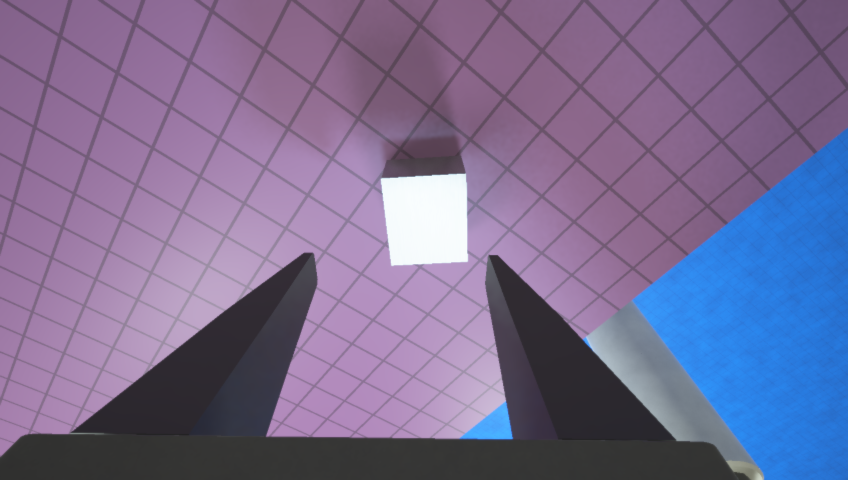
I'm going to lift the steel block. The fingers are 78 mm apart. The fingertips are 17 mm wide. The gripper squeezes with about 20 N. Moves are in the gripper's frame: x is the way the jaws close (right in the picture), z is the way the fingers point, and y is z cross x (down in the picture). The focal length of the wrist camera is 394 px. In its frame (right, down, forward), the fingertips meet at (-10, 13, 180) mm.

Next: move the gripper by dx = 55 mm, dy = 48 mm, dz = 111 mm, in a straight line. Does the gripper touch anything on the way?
Yes.
